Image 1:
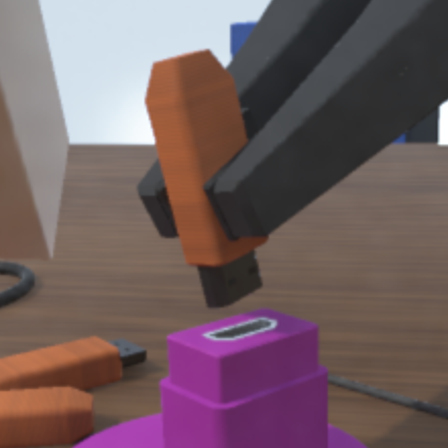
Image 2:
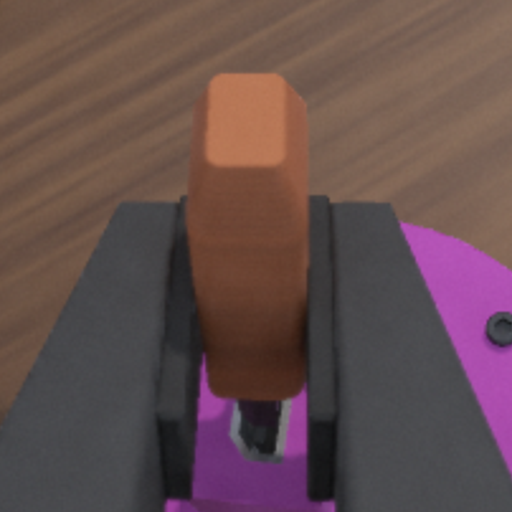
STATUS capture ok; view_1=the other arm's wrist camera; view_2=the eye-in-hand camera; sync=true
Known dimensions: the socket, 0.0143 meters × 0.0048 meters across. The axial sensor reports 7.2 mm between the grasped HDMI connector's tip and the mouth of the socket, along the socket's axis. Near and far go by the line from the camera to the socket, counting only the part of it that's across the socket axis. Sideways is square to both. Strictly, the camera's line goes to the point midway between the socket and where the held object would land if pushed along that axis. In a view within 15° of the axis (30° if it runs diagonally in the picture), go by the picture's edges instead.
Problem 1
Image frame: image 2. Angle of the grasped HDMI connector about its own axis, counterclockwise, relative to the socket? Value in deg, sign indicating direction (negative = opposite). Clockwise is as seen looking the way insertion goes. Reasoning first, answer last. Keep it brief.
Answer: Across its tip, its midline runs from [239, 373] to [278, 373]
Matched to the socket, that would run from [239, 370] to [278, 376]
So it's rolled about 9° counterclockwise
Answer: 9
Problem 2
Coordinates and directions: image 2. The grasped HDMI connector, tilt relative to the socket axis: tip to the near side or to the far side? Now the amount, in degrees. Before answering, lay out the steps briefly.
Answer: Tip at [258, 373]
30 mm back along its center line: [251, 229]
If it were straight, that would be at [207, 270]
The difference has a component of 19.2 px to the far side
At about 9.51 px/mm, that's 19.2 / 9.51 = 2.0 mm
Its rear end leans asin(2.0 / 30) = 4° that way, so its tip points to the near side
Answer: 4° to the near side
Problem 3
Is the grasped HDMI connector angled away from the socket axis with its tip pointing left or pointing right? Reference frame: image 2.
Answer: Left
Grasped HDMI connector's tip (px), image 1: [238, 295]
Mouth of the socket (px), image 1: [243, 329]
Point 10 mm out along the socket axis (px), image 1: [242, 281]
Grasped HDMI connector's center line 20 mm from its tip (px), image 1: [215, 198]
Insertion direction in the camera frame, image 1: [0.02, 0.93, 0.35]
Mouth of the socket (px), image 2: [264, 396]
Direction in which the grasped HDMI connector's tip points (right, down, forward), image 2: [0.00, 0.68, 0.73]
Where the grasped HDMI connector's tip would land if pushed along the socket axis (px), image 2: [268, 392]
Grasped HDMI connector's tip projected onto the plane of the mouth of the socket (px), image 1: [239, 330]
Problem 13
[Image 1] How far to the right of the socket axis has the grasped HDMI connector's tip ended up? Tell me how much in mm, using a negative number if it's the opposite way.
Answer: -0.8
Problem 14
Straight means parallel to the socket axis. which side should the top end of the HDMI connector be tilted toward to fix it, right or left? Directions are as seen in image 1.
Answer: right
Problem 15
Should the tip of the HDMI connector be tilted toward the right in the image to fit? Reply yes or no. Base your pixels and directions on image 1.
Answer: no
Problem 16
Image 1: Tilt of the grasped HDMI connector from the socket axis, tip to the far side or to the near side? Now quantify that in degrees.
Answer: 1° to the far side
